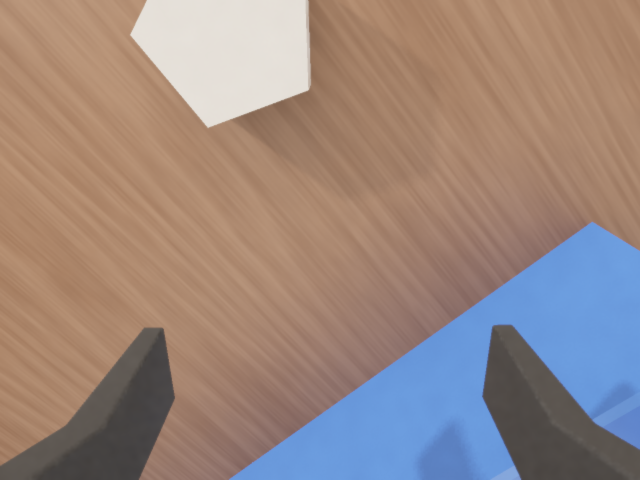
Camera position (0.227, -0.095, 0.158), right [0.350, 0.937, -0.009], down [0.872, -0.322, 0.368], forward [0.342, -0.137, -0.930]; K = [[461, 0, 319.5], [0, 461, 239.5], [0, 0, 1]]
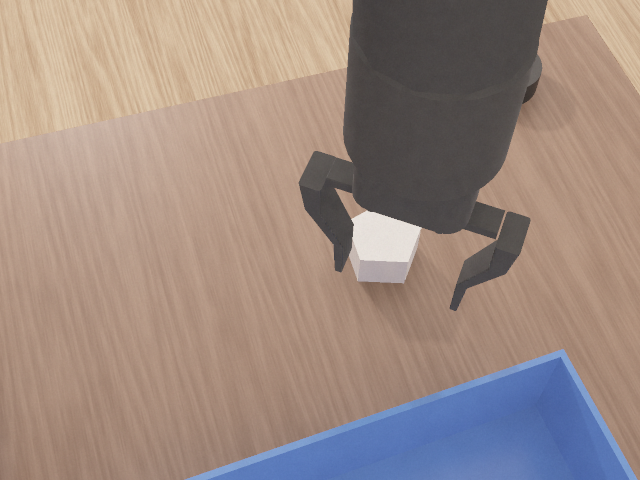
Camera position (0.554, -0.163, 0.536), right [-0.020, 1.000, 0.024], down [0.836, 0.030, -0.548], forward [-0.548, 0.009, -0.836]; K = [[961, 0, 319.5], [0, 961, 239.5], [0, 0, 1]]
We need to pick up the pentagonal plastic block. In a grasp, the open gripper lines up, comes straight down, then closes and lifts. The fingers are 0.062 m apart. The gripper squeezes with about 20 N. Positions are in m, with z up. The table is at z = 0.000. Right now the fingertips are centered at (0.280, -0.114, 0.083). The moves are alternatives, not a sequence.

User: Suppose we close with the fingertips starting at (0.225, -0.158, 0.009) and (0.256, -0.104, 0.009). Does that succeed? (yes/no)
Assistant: no

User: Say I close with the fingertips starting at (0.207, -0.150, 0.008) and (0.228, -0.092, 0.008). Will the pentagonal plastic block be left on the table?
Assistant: No.

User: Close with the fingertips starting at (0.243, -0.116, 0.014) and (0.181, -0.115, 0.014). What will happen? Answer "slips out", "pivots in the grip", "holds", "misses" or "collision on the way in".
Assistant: holds

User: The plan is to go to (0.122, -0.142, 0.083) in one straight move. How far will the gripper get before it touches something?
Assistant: All the way

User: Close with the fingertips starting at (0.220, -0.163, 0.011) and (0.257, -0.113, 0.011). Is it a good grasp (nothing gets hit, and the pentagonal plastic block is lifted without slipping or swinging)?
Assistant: No.

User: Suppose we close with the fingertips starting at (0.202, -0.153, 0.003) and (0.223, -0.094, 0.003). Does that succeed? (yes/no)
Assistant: yes

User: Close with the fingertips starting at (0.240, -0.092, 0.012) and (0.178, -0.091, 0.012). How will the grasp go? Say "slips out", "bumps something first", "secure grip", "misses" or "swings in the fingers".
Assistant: slips out

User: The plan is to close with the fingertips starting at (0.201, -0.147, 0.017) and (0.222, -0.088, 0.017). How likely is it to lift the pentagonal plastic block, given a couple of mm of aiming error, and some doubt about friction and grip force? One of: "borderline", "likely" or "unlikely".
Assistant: likely

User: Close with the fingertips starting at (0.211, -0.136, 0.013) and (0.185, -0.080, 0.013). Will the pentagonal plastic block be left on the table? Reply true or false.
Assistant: true

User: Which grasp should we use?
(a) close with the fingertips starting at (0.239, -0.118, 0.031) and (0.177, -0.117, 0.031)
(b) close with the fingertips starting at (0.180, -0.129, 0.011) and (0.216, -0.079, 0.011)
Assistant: (b)

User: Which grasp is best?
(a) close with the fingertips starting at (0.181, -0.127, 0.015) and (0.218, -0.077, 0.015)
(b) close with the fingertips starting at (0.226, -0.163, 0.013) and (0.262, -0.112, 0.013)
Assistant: (a)

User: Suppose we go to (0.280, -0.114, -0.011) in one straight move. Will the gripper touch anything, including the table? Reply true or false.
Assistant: true
